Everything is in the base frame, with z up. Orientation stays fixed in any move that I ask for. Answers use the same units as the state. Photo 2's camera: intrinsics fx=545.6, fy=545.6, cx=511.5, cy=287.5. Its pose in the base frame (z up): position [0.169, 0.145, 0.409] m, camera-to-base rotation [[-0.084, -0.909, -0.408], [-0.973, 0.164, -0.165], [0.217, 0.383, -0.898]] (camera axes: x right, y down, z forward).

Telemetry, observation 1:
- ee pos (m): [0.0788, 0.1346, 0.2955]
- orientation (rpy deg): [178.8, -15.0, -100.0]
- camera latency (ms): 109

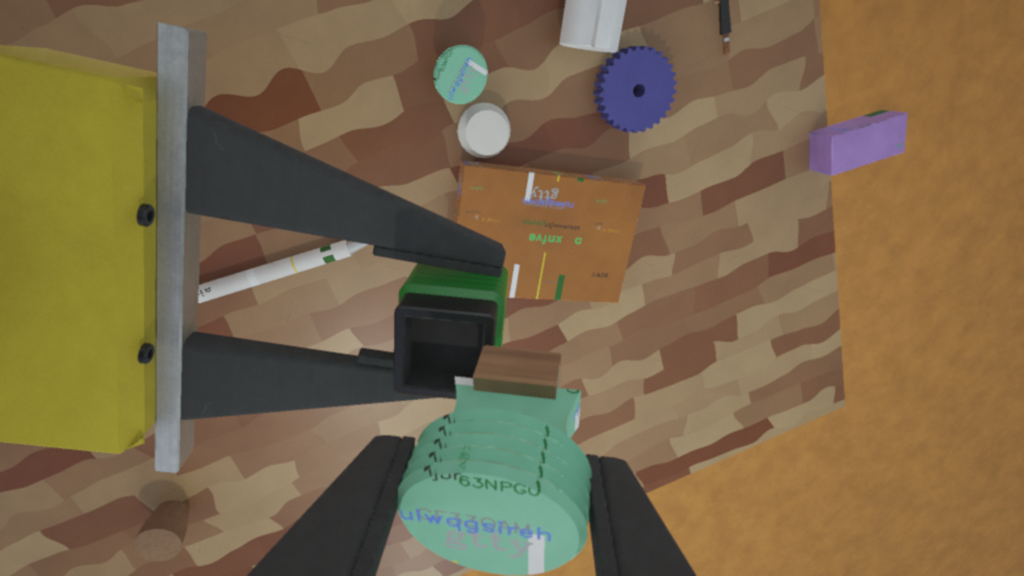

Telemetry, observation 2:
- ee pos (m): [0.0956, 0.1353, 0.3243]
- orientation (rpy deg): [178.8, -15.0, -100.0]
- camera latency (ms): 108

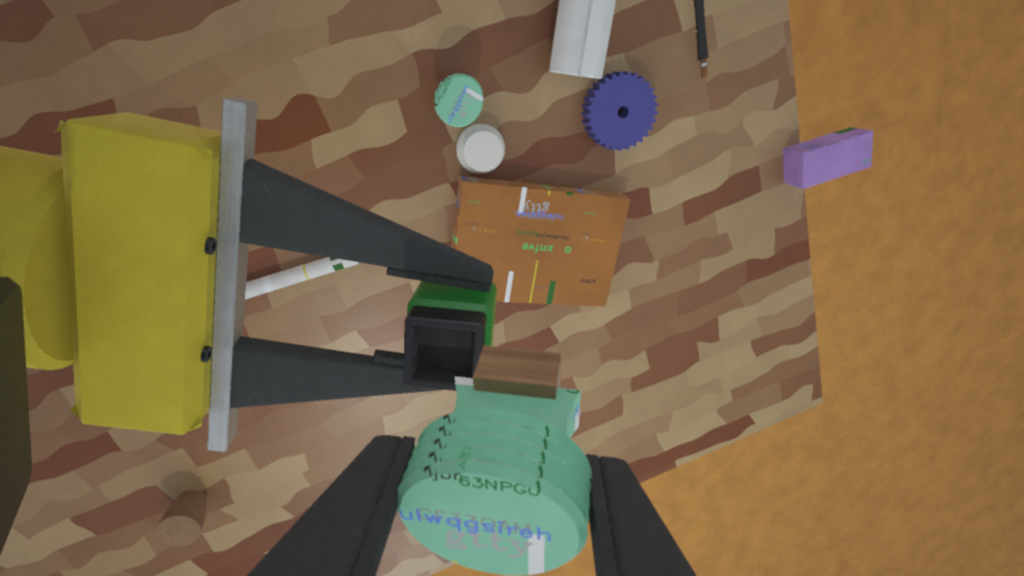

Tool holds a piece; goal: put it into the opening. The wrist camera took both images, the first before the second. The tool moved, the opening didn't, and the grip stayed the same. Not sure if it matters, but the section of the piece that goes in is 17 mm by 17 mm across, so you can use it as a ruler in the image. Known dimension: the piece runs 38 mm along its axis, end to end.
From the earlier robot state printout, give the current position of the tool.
[0.0956, 0.1353, 0.3243]
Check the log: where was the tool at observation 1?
[0.0788, 0.1346, 0.2955]
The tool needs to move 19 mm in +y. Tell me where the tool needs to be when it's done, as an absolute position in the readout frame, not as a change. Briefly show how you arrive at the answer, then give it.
Now at [0.0956, 0.1353, 0.3243]
Move by [0.0000, 0.0190, 0.0000]
x: 0.0956 + 0.0000 = 0.0956
y: 0.1353 + 0.0190 = 0.1543
z: 0.3243 + 0.0000 = 0.3243
Answer: [0.0956, 0.1543, 0.3243]
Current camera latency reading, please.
108 ms
